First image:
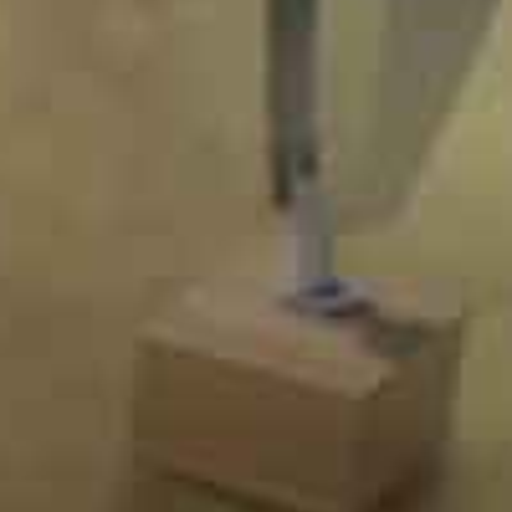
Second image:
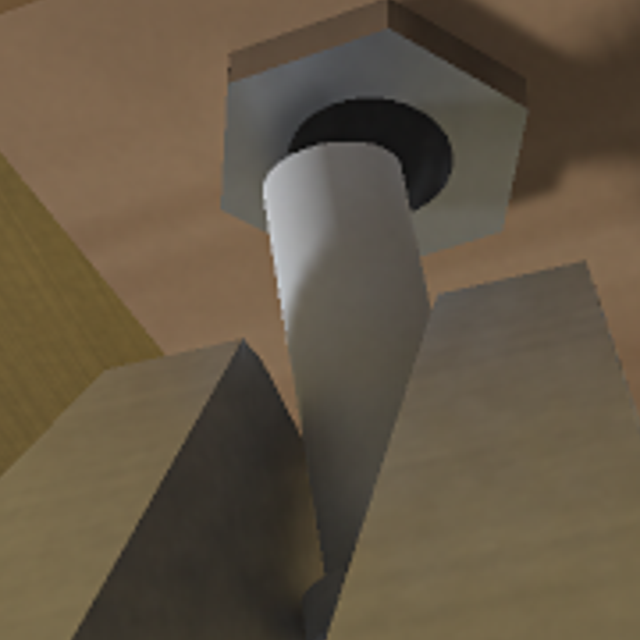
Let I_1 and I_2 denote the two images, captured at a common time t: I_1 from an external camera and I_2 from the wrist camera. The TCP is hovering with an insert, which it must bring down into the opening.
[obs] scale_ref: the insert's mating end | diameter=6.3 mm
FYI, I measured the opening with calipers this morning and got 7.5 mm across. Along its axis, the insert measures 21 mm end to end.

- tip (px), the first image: (310, 276)
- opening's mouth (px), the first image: (318, 286)
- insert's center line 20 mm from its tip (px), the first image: (315, 171)
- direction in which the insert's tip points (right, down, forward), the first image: [0.10, 0.82, 0.56]
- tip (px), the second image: (332, 182)
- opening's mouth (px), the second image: (370, 160)
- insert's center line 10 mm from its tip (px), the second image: (369, 378)
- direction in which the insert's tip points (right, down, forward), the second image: [-0.19, -0.84, 0.51]
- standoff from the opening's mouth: 1.0 mm
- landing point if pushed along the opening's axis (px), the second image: (333, 166)
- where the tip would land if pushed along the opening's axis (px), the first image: (309, 282)

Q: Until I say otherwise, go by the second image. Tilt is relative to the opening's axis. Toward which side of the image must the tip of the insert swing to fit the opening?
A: Right

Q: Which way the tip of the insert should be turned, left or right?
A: It should be turned to the right.

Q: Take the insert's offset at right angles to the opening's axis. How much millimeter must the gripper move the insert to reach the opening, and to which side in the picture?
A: 1.7 mm to the right

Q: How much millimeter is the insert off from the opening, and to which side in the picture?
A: 1.7 mm to the left

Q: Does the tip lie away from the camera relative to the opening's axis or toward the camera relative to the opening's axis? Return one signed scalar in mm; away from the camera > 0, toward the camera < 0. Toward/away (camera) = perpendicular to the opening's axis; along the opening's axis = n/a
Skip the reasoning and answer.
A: 0.4

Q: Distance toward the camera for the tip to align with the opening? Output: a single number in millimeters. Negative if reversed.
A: 0.4

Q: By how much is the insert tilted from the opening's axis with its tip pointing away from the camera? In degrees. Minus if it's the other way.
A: -13

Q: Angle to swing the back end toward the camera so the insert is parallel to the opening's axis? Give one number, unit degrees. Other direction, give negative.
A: 13

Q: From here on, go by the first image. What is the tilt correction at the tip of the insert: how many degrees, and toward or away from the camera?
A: 16° toward the camera

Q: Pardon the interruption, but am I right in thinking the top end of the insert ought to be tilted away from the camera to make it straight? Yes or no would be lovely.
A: Yes

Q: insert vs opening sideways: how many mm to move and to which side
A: 1.5 mm, right
